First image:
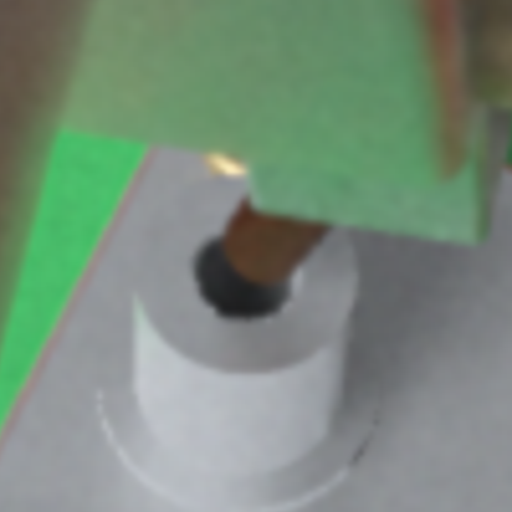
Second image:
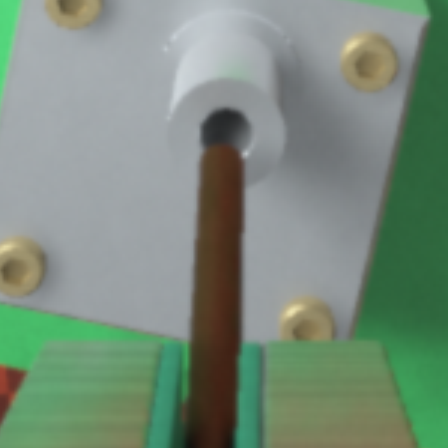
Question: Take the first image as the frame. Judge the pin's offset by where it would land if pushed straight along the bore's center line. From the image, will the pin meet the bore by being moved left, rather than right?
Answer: Yes

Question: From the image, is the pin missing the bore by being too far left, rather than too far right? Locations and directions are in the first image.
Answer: No
